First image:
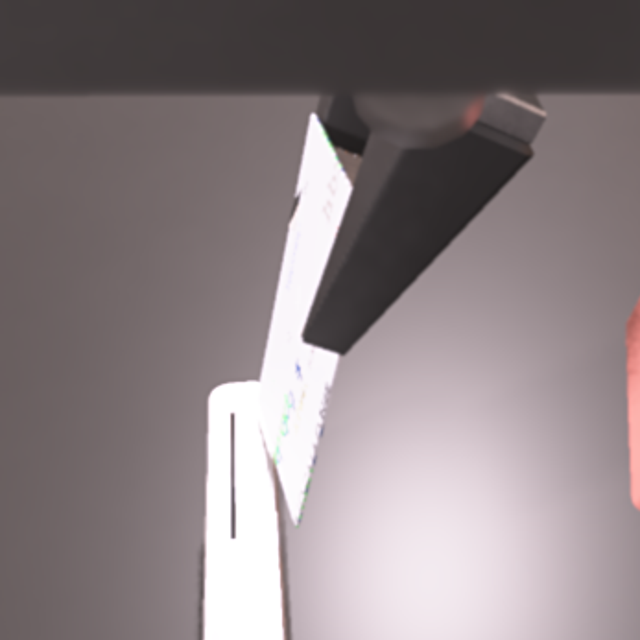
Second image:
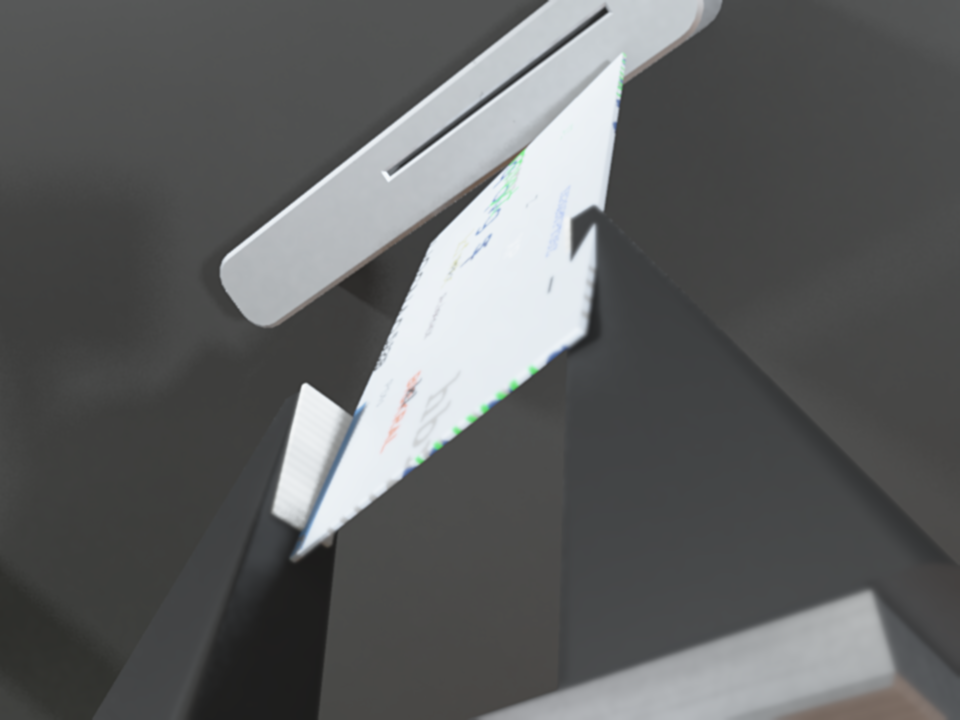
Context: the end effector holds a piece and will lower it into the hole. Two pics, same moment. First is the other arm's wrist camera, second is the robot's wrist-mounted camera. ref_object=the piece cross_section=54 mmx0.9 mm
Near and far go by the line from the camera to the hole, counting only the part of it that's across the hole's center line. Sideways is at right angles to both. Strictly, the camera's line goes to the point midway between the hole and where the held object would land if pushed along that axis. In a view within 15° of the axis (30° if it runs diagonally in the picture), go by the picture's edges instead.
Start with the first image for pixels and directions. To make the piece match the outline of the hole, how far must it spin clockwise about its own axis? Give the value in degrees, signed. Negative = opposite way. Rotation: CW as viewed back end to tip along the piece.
9.6
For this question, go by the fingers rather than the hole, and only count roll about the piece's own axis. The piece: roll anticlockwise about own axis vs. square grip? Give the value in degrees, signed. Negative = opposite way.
9.6
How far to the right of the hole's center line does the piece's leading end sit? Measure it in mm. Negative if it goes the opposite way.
12.5
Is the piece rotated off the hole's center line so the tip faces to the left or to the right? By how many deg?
14.6 degrees left
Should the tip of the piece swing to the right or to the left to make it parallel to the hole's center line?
Right
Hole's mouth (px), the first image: (232, 471)
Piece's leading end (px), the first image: (276, 460)
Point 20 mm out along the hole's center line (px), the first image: (223, 413)
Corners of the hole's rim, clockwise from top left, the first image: (230, 413), (234, 413), (235, 536), (230, 536)
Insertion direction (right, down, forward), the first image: [0.03, 0.71, 0.70]
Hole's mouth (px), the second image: (488, 98)
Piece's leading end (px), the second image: (520, 157)
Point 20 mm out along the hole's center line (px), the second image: (451, 115)
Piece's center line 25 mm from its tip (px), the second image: (500, 217)
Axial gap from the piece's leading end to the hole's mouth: 2.7 mm
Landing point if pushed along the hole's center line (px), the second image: (524, 154)
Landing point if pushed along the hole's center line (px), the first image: (277, 467)
